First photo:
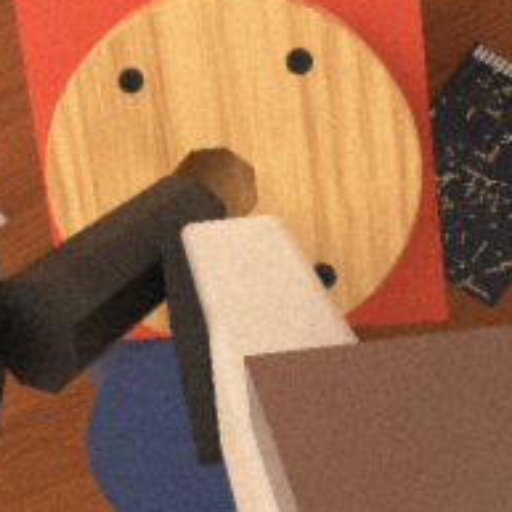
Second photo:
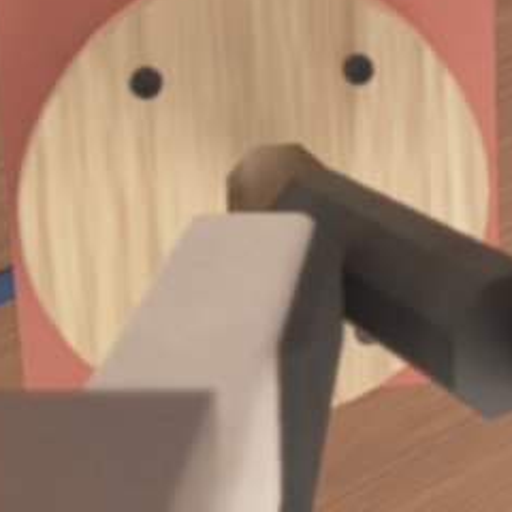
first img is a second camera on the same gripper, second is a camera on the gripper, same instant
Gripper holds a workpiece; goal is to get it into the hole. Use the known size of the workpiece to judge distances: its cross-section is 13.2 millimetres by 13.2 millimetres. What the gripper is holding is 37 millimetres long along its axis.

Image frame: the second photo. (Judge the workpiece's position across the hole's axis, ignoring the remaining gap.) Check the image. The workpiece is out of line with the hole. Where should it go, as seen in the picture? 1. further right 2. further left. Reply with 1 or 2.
2
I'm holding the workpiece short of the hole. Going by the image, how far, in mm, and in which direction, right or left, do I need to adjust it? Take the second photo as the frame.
3 mm, left
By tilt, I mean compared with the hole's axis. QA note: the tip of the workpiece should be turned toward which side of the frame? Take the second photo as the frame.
Right
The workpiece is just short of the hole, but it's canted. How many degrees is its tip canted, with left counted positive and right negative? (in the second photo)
+26°
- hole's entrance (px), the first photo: (213, 188)
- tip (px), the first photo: (187, 219)
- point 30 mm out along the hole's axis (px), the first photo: (206, 266)
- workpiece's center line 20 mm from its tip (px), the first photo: (111, 275)
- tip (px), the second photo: (313, 227)
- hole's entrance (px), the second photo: (279, 195)
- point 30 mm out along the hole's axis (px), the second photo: (288, 294)
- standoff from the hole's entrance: 12 mm
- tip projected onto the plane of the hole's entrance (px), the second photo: (307, 192)
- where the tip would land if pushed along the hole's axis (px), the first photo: (191, 191)
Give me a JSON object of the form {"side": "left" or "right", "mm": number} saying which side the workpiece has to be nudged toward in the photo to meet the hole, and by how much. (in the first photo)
{"side": "right", "mm": 3}
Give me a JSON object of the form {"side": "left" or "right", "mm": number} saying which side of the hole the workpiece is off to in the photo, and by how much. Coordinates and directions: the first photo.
{"side": "left", "mm": 3}
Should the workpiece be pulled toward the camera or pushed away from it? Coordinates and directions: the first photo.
pulled
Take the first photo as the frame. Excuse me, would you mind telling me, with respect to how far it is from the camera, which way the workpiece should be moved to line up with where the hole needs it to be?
Nearer the camera
